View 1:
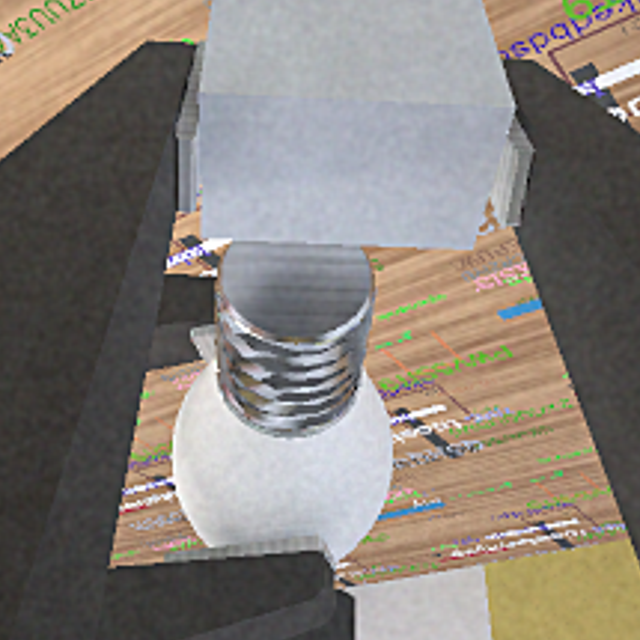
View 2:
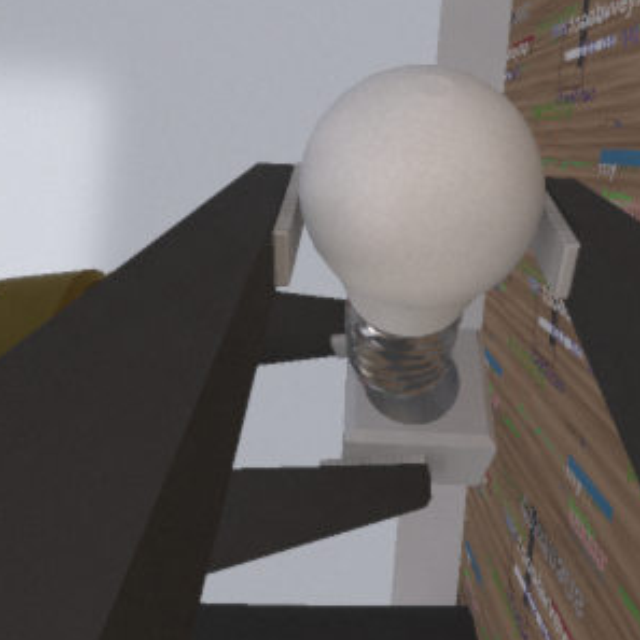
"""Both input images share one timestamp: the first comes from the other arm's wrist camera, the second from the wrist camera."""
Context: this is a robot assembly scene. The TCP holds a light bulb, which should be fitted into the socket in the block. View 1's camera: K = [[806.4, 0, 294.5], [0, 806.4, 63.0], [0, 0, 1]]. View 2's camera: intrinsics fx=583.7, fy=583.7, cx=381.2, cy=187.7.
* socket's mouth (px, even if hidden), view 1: x=329, y=163
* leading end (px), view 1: x=296, y=272
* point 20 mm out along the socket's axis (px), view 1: x=319, y=249
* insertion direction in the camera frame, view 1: [0.06, -0.78, -0.62]
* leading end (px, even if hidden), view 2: x=397, y=350
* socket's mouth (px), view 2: x=410, y=376
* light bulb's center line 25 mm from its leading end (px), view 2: x=406, y=286
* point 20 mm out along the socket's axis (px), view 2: x=420, y=335
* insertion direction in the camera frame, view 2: [-0.08, 0.73, 0.68]
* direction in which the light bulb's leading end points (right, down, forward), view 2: [-0.06, 0.73, 0.68]
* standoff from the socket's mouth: 19 mm
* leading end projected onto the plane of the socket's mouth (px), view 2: x=390, y=388
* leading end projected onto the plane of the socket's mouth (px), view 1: x=304, y=189
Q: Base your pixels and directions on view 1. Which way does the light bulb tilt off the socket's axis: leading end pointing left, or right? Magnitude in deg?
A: 1° left
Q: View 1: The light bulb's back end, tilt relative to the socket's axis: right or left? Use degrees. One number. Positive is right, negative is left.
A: +1
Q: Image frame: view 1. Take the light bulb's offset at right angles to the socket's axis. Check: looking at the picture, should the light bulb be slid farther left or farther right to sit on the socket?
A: Farther right
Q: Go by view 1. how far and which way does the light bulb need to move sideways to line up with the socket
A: 3 mm right
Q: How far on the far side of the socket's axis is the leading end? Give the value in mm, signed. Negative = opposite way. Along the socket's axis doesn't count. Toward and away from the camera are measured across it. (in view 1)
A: -6
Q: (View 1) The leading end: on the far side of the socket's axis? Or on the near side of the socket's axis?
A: near side
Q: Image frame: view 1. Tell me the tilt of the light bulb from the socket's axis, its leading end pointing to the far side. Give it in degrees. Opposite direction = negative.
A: +1
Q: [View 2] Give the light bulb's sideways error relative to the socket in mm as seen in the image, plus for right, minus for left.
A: -5 mm
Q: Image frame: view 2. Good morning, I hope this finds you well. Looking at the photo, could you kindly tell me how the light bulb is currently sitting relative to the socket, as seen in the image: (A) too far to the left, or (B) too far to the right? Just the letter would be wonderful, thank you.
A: A
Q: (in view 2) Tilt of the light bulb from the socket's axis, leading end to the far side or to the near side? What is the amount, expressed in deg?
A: 0°
